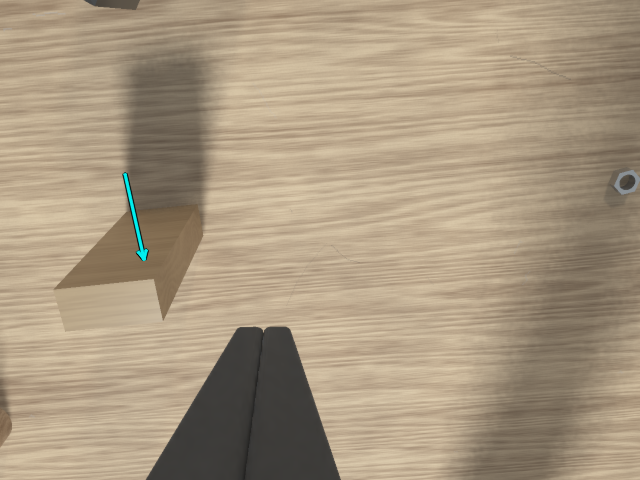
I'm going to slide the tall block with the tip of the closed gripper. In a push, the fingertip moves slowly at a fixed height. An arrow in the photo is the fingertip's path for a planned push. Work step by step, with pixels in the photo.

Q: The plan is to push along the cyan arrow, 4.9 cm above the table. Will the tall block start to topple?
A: Center of mass: [141, 257]
Path: [125, 174] to [143, 258]
The push is 4.9 cm up, and the edge of the base is 1.0 cm past the center of mass.
Tipping takes table friction over about 0.2, and most tables have more.
Answer: Yes.
